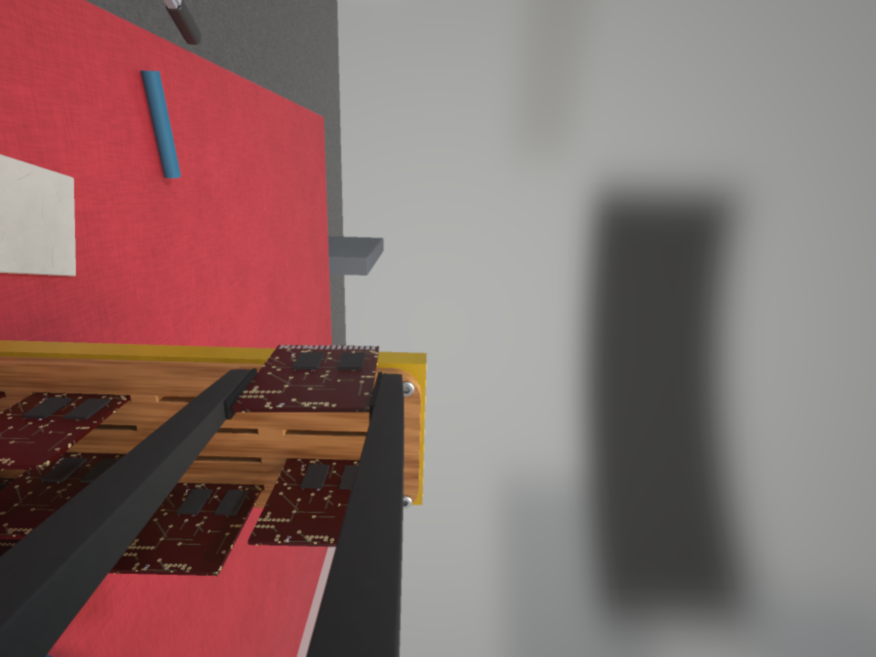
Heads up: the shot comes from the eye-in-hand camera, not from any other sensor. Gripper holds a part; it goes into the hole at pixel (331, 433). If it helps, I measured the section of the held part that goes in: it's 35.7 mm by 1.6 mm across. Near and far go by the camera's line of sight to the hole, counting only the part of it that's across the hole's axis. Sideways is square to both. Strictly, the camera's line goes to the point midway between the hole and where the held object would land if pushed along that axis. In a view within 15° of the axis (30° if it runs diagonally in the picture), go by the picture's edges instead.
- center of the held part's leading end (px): [329, 347]
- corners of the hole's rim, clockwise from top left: [283, 430], [378, 432], [378, 437], [284, 435]
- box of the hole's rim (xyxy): [283, 430, 378, 437]
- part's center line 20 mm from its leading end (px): [320, 368]
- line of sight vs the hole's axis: 34.0°
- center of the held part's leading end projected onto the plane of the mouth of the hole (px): [330, 346]
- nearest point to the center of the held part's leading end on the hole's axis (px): [330, 435]

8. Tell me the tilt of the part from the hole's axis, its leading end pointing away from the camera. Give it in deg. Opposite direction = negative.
3.5

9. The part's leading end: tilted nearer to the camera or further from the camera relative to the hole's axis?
further

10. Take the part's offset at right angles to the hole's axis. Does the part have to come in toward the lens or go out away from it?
out

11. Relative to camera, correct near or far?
Far

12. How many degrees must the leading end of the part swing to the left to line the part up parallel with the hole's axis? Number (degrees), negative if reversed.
-2.1

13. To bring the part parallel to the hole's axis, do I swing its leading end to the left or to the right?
right
